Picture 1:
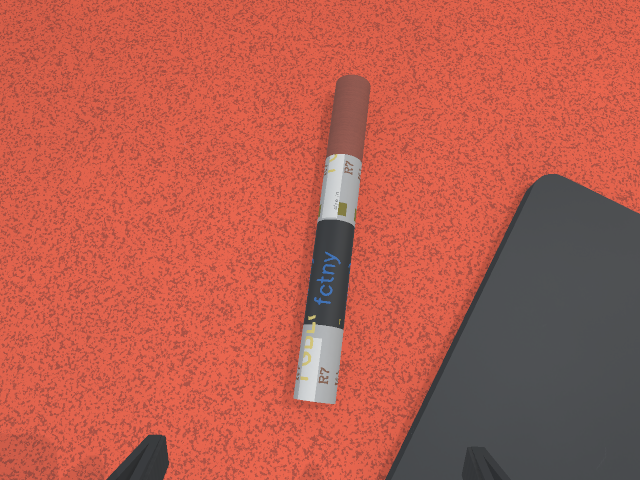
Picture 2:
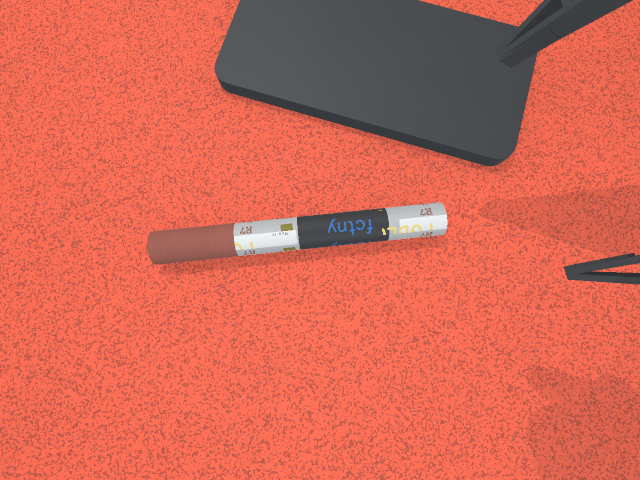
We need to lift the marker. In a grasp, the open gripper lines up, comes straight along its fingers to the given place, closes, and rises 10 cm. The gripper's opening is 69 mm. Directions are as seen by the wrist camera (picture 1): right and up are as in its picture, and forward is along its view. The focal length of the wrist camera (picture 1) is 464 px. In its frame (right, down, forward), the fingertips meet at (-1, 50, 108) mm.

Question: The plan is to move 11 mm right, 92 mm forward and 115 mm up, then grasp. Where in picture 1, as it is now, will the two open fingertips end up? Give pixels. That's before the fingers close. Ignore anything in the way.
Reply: (263, 87) and (423, 92)

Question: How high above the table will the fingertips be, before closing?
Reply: 22 mm

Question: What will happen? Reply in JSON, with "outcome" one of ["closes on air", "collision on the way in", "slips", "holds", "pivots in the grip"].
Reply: {"outcome": "closes on air"}

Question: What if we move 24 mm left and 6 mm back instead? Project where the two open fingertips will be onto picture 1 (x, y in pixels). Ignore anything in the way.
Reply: (46, 462) and (361, 474)

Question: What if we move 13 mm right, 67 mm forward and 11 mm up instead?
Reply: (261, 341) and (443, 347)

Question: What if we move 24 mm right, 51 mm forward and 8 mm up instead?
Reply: (285, 358) and (487, 365)

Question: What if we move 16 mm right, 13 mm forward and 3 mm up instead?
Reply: (246, 416) and (510, 426)

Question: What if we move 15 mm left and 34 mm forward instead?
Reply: (155, 399) and (380, 407)

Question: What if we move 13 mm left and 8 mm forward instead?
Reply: (125, 435) and (401, 446)
